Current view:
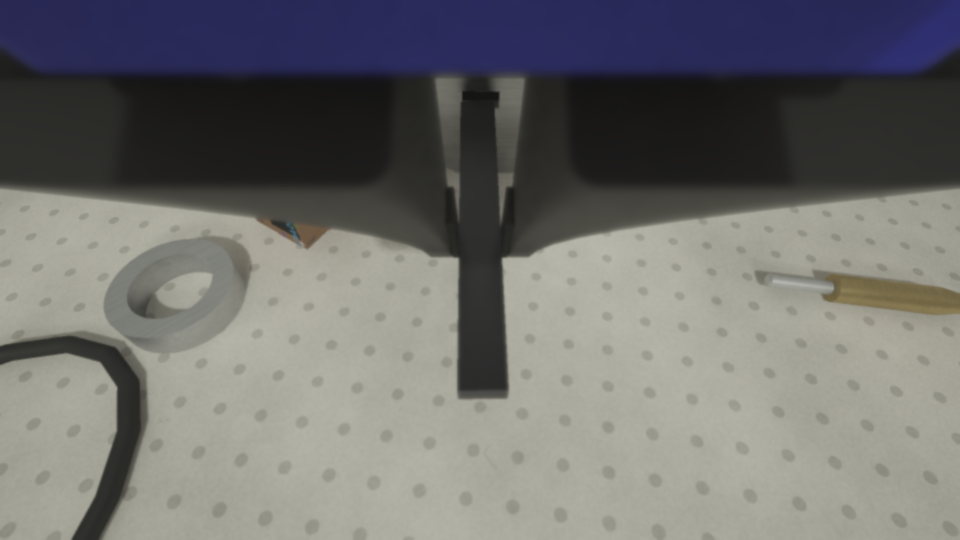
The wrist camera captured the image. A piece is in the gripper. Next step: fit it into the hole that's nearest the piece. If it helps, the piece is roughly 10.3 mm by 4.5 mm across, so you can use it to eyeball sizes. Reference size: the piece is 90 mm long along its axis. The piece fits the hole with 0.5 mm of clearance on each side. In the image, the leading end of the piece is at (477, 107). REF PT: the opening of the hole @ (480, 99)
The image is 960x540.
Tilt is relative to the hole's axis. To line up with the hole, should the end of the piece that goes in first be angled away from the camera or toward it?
away
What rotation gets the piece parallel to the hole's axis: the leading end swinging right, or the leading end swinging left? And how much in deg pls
Right, 1°
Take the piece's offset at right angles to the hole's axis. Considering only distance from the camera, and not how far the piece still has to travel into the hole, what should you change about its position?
Move it closer to the camera
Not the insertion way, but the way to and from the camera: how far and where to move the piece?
1.6 mm closer to the camera
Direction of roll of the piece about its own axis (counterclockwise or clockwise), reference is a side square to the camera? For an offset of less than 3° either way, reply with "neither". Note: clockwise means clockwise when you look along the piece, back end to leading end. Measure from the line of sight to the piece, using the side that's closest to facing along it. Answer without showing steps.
neither
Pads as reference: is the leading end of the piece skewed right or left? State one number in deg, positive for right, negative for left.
-1
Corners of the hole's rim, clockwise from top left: (461, 91), (499, 92), (498, 108), (462, 107)
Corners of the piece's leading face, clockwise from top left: (460, 101), (494, 100), (494, 113), (460, 113)
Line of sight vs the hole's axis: 34°
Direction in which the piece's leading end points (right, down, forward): [-0.02, -0.83, 0.55]
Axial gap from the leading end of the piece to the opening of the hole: 1.5 mm
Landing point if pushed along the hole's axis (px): (477, 104)
